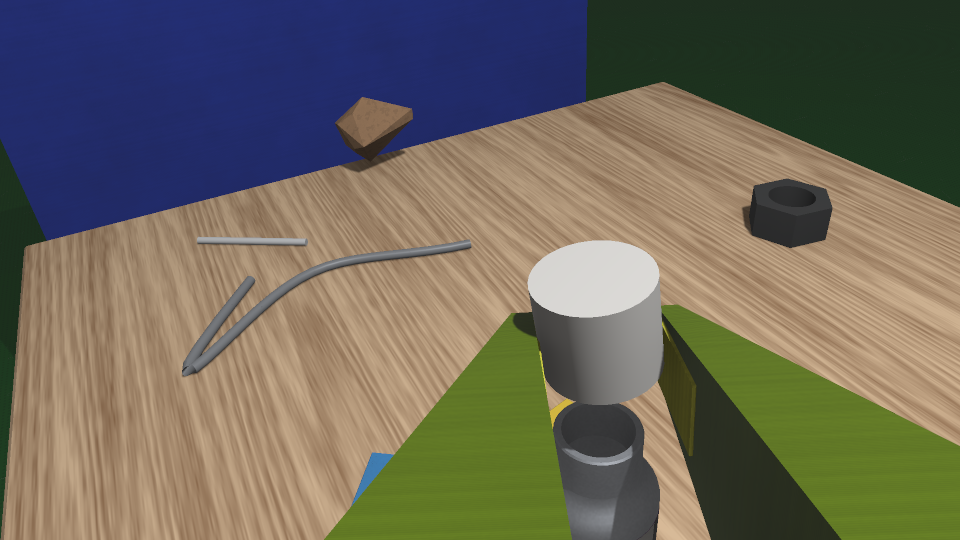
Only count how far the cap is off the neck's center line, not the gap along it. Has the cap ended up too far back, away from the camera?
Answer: Yes
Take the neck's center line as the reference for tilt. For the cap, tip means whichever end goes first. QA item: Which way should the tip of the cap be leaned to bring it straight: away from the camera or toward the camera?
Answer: The tip should be leaned 2° toward the camera.
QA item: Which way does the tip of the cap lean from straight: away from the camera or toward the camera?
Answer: The tip leans 2° away from the camera.
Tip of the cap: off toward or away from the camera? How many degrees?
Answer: Away, 2°
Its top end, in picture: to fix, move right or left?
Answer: right
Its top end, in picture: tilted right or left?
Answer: left
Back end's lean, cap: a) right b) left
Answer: b
